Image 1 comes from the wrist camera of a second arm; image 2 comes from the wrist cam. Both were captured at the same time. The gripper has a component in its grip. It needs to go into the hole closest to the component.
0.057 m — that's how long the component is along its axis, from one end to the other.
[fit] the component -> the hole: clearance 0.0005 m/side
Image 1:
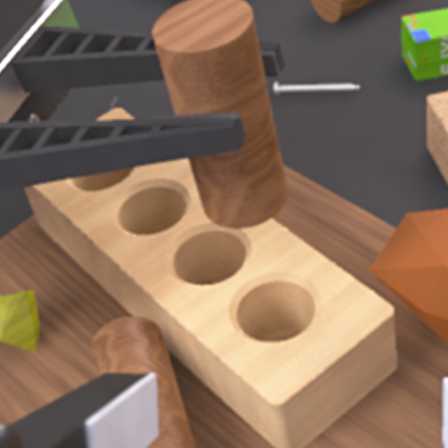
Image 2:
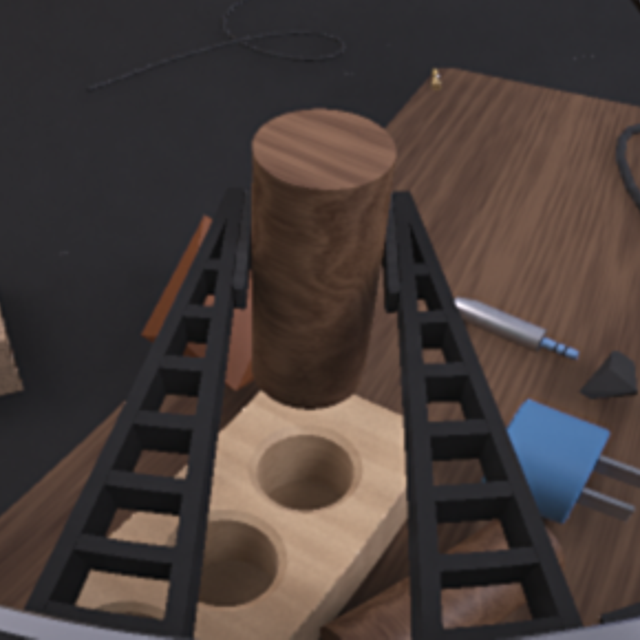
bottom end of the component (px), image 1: [244, 197]
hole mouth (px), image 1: [274, 306]
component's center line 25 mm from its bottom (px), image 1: [227, 127]
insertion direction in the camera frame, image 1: [0.03, 0.67, 0.74]
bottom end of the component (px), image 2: [308, 366]
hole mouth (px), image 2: [305, 467]
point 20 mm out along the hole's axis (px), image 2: [306, 423]
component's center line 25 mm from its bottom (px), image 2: [314, 284]
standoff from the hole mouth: 44.9 mm
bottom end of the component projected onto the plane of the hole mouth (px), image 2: [305, 476]
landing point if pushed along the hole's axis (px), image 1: [266, 305]

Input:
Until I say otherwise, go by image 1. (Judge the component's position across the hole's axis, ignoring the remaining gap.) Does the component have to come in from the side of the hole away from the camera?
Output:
Yes

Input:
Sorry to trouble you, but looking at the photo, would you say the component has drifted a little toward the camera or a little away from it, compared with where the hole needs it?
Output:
away

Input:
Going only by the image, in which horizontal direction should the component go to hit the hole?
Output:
Rightward

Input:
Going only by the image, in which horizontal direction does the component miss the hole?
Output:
Leftward

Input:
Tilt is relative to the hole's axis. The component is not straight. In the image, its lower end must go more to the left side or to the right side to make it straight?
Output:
left

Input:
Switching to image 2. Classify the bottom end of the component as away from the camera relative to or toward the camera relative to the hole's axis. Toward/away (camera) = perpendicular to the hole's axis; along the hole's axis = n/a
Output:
toward

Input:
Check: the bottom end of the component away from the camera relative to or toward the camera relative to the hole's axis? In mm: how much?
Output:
2.9 mm toward
